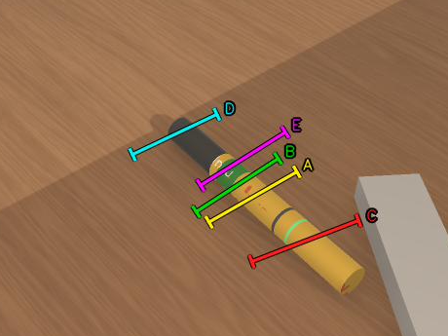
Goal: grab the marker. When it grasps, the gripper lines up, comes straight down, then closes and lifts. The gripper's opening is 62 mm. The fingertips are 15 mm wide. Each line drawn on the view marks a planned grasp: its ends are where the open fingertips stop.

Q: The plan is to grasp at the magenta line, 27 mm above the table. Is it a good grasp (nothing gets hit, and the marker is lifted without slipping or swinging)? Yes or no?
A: No
